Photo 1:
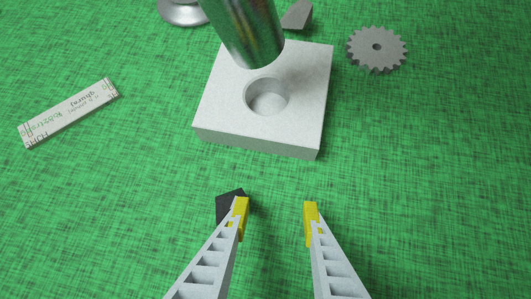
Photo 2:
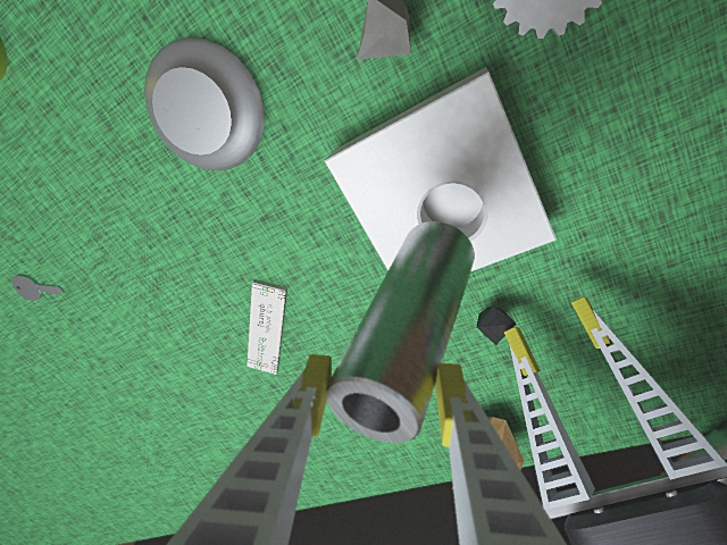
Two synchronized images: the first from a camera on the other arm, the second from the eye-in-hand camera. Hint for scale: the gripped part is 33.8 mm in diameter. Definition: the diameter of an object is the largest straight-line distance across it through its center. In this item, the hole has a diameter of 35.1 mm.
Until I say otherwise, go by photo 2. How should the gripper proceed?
Swing the gripped part's rear end 11° right and 11° to the near side, pivoting on its tip. Shift the gripped part 5.6 mm right and 0.5 mm to the near side. Then push it straight in.
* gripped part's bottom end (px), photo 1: [257, 46]
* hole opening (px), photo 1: [267, 94]
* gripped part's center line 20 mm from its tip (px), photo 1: [245, 19]
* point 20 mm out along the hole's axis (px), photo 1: [266, 77]
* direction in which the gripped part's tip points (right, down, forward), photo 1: [0.30, 0.35, 0.89]
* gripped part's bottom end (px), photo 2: [438, 252]
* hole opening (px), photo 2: [451, 215]
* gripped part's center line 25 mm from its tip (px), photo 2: [424, 285]
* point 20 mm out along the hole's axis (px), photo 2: [451, 229]
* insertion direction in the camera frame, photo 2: [0.18, -0.48, 0.86]
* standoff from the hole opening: 45.2 mm
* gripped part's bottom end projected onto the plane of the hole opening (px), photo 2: [441, 215]
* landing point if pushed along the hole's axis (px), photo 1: [261, 90]
